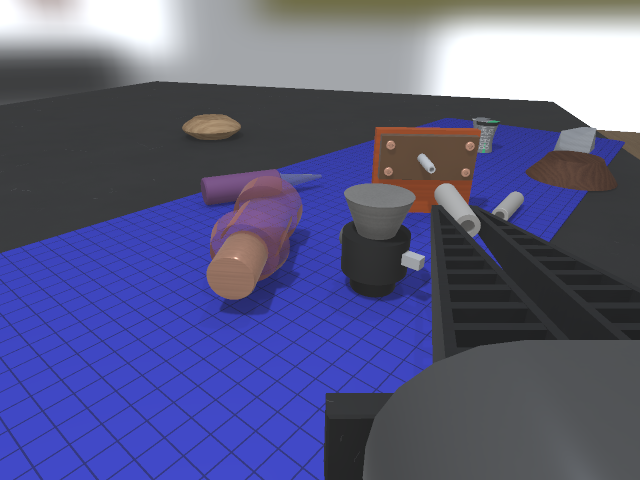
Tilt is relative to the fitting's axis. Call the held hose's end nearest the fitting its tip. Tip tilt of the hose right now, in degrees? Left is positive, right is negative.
-3°
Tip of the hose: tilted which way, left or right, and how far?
3° to the right
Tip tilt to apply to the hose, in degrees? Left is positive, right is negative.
+3°
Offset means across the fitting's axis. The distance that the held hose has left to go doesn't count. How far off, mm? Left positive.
3.5 mm
